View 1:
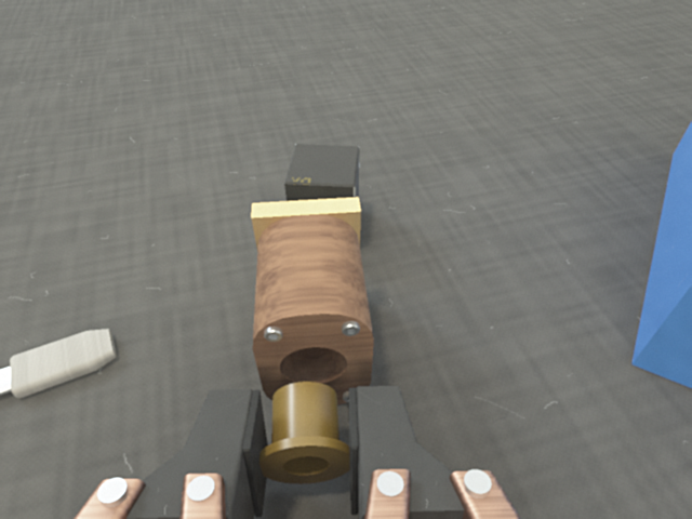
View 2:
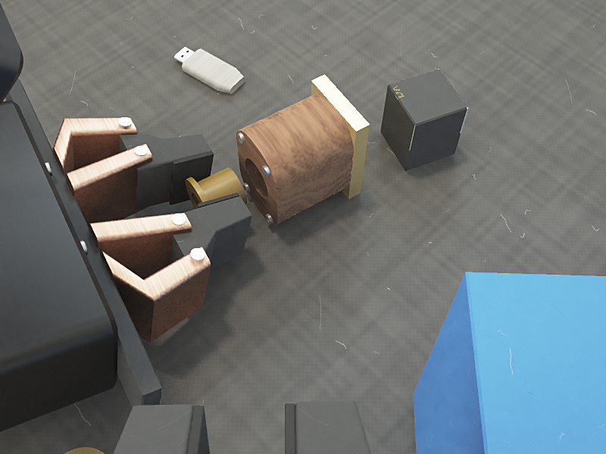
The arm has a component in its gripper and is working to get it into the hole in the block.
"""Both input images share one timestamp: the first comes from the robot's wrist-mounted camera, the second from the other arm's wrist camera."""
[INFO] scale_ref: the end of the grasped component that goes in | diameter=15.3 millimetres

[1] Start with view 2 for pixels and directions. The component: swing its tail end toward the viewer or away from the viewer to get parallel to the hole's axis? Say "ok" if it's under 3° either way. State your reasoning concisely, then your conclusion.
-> If it were straight, the component would be seen about 76° from end-on
It's seen about 76° from end-on
Its tail end leans 76 - 76 = 0°
Answer: ok

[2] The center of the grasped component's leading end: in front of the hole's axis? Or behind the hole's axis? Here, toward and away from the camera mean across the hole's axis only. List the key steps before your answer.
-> View 2: leading end at [236, 186], hole at [256, 178]
View 1: leading end at [305, 398], hole at [313, 366]
Let g be the gap along the axis, d the offset away from view 2's camera, and s the offset downward in view 2
s ≈ -0.8 mm
In view 2 it looks 7.8 mm out along the axis: 0.96 g + 0.27 d = 7.8
In view 1 it looks -2.4 mm across the axis (right is positive): -0.53 d + 0.85 s = -2.4
Solving: g = 7.2 mm, d = 3.2 mm
Answer: Behind
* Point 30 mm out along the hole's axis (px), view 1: [319, 492]
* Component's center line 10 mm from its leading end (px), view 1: [305, 438]
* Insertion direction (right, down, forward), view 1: [-0.08, -0.72, 0.69]
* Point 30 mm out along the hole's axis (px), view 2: [184, 214]
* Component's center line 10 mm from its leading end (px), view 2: [213, 197]
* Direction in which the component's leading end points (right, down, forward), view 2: [0.85, -0.44, 0.29]
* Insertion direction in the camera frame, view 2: [0.84, -0.45, 0.29]
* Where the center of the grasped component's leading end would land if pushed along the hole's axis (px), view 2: [253, 177]
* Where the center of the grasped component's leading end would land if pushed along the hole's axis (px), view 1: [304, 372]

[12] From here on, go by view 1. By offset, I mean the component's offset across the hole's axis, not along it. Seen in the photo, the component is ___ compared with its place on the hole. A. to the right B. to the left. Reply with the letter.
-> B

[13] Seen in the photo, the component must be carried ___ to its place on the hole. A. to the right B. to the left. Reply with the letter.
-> A
